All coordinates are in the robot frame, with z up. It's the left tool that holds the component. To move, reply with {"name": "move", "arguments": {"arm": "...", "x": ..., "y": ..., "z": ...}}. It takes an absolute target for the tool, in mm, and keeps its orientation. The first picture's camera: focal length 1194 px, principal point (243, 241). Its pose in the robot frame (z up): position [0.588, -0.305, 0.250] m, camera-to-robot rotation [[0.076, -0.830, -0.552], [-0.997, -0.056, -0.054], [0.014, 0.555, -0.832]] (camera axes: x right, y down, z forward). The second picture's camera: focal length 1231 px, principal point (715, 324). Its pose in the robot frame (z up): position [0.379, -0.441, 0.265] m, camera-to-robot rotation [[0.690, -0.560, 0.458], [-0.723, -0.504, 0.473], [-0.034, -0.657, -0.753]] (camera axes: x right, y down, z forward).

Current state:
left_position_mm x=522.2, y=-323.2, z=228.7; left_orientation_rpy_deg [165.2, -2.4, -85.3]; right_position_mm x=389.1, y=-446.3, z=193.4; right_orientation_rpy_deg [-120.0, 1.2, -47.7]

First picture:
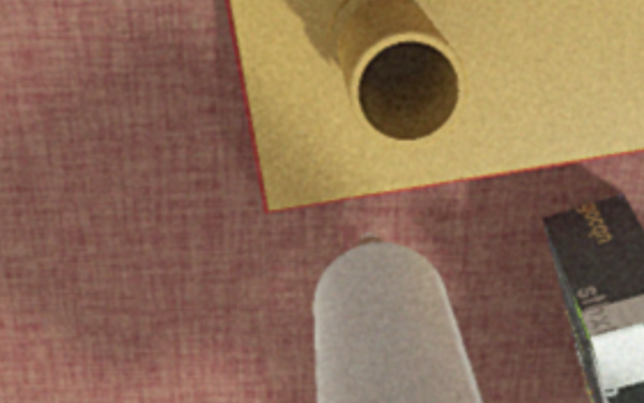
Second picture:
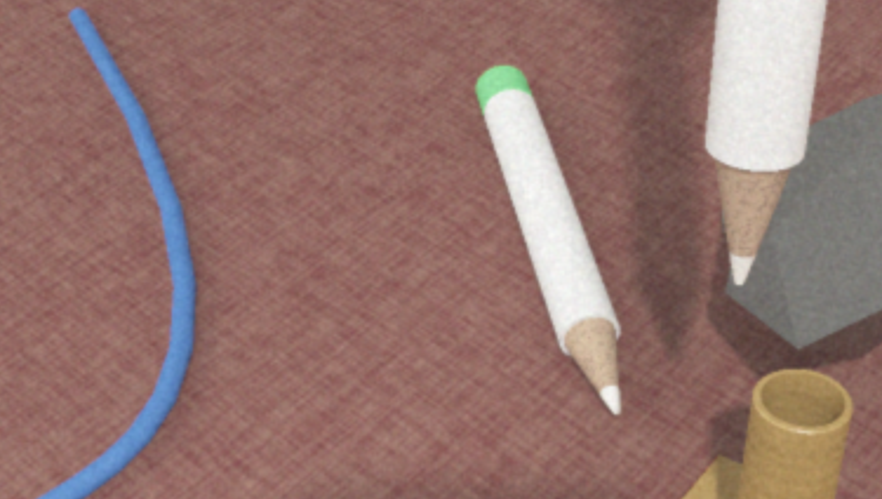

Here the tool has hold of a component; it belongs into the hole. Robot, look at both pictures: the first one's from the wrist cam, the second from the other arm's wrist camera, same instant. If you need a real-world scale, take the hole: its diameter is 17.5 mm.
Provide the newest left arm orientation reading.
[165.2, -2.4, -85.3]
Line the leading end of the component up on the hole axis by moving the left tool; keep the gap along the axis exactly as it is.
{"name": "move", "arguments": {"arm": "left", "x": 538.3, "y": -330.5, "z": 225.0}}
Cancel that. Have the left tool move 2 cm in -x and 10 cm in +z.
{"name": "move", "arguments": {"arm": "left", "x": 502.2, "y": -323.2, "z": 328.7}}
